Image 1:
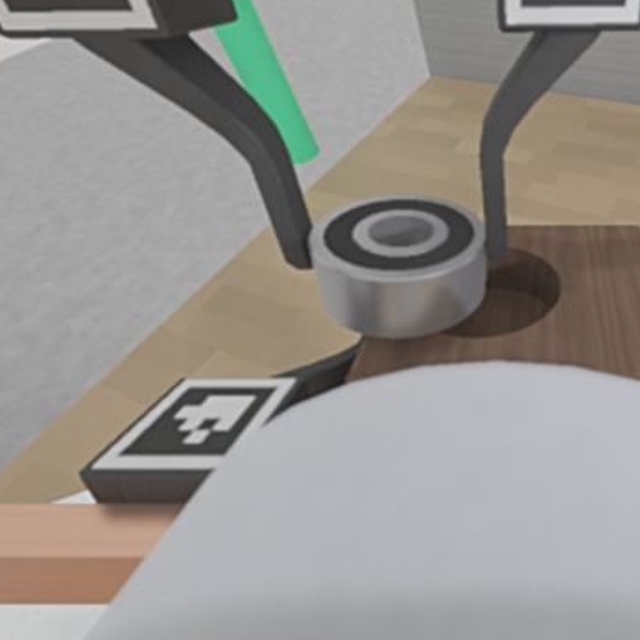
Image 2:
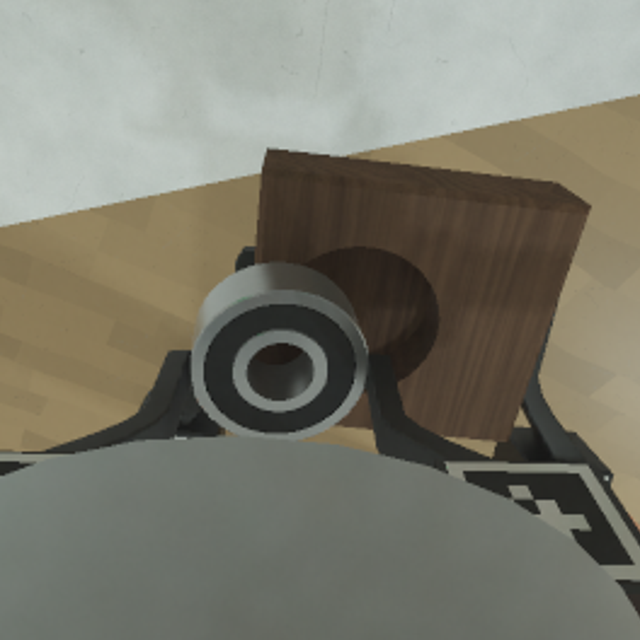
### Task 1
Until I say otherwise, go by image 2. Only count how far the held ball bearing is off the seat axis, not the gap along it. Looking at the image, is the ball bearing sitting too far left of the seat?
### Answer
Yes
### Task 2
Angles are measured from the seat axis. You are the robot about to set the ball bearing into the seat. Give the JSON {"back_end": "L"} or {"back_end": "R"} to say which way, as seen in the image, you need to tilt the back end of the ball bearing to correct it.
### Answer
{"back_end": "L"}
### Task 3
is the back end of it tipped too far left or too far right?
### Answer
right
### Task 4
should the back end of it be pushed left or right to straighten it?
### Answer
left
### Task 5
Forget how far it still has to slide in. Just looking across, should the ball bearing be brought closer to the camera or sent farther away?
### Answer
closer
